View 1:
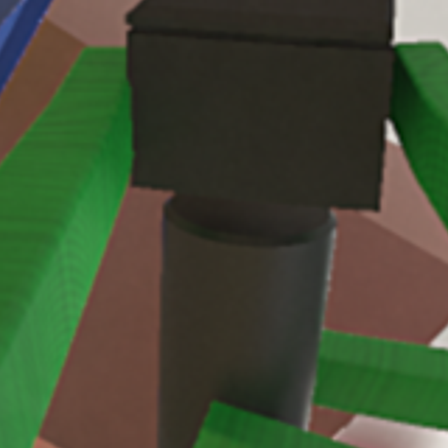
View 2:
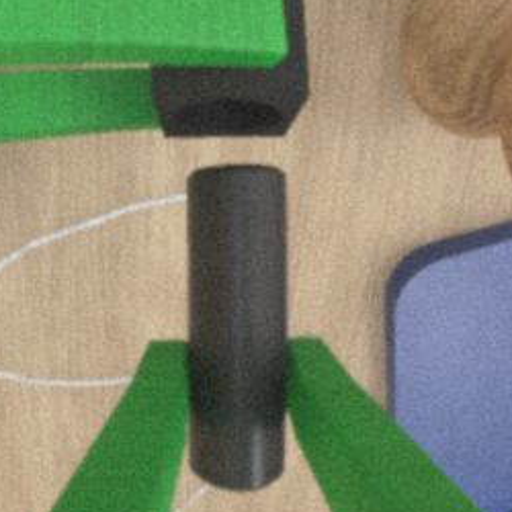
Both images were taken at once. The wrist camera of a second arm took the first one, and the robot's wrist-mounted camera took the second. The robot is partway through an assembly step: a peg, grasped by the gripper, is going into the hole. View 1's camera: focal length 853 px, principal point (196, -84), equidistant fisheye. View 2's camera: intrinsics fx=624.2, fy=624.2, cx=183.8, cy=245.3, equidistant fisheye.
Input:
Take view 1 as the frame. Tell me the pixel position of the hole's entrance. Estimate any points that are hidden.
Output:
(268, 159)
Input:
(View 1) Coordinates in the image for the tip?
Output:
(249, 207)
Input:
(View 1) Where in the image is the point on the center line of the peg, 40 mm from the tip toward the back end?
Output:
(234, 389)
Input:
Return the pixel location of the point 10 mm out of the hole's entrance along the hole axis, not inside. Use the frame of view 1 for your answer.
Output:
(266, 214)
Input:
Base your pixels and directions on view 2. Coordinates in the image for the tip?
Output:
(235, 171)
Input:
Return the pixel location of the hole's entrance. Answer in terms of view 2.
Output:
(227, 119)
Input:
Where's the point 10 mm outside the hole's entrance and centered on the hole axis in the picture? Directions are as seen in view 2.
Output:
(228, 169)
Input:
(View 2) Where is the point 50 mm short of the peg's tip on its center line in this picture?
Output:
(236, 418)
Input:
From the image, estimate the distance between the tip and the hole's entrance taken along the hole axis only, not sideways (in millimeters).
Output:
9.9 mm
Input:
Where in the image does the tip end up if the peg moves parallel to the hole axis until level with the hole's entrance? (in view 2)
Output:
(234, 122)
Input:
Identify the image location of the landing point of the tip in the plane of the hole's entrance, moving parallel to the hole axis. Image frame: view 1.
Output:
(251, 153)
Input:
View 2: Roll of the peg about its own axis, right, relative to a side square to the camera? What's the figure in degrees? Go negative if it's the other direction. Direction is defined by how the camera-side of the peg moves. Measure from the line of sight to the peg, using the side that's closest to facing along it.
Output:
8
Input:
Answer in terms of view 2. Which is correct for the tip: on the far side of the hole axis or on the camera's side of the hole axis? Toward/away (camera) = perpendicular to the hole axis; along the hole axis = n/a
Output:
Far side
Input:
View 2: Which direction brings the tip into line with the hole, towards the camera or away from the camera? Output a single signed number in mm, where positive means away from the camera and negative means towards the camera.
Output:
-3.0
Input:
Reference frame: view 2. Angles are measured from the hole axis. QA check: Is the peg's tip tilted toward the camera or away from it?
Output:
The tip is tilted 2° toward the camera.
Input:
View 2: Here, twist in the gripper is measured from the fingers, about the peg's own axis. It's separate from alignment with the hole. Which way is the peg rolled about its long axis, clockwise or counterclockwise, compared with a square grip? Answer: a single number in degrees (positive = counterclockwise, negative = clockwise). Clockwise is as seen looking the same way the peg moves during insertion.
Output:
-5
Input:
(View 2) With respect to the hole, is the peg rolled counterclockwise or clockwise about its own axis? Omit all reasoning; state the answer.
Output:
Clockwise
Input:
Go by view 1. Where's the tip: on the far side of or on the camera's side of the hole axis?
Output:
Far side
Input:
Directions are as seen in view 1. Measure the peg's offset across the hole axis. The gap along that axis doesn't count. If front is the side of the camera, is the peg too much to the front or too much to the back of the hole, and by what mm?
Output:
Too much to the back, 2.1 mm.
